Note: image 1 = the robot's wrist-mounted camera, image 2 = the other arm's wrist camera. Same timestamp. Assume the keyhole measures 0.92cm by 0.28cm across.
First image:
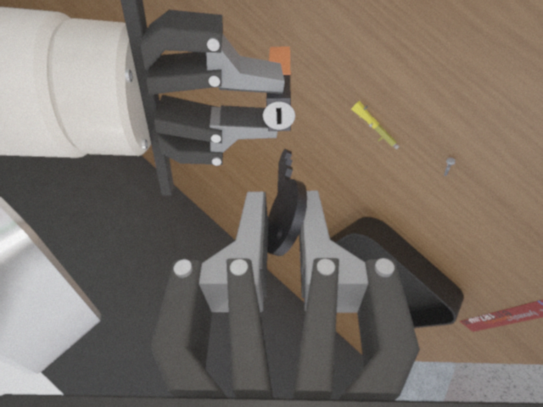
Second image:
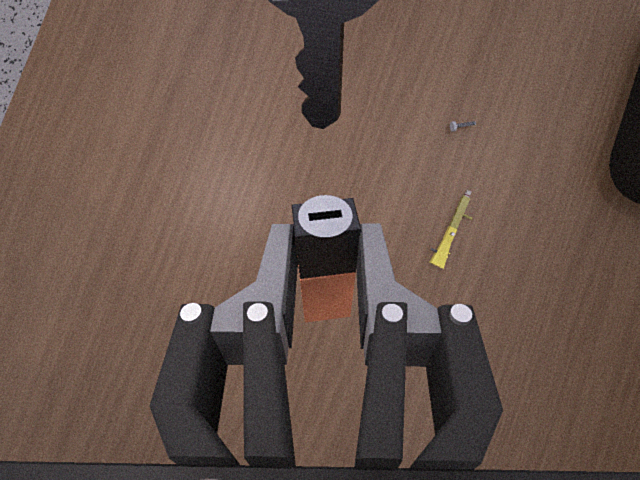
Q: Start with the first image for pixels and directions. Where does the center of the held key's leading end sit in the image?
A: (285, 151)

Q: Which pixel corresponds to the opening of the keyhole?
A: (279, 116)

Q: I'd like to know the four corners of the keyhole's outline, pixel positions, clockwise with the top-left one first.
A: (275, 107), (281, 107), (282, 124), (276, 124)

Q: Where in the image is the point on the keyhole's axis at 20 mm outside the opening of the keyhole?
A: (278, 142)

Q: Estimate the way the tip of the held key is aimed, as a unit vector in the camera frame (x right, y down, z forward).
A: [0.04, -0.75, 0.66]

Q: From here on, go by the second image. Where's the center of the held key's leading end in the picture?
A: (319, 124)

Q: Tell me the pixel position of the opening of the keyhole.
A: (325, 215)

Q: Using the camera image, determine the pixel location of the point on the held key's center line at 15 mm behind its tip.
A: (318, 57)

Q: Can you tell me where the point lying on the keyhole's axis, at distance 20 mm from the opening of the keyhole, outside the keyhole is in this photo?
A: (325, 159)

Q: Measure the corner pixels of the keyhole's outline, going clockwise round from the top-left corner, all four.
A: (307, 213), (341, 209), (342, 217), (309, 221)

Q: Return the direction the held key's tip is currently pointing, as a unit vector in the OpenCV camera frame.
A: [0.01, 0.58, 0.82]

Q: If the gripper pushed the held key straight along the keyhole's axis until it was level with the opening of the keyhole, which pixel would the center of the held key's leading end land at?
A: (320, 207)

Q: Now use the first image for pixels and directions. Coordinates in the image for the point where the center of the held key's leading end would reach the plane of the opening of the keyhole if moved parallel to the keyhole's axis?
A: (285, 114)

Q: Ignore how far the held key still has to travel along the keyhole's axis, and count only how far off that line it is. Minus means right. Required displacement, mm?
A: 3.0 mm

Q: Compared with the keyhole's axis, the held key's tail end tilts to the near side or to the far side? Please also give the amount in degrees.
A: 0 degrees

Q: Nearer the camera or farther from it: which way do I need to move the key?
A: Farther from it.

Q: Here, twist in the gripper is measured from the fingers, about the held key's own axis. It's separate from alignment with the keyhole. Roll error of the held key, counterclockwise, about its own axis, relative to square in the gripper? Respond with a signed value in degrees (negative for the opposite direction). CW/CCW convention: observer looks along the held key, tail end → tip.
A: -27

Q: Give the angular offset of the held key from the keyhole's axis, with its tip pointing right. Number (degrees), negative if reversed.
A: 1

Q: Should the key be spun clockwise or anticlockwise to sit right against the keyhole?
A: anticlockwise

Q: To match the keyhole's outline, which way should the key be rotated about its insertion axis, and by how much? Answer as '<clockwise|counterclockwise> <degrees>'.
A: counterclockwise 27
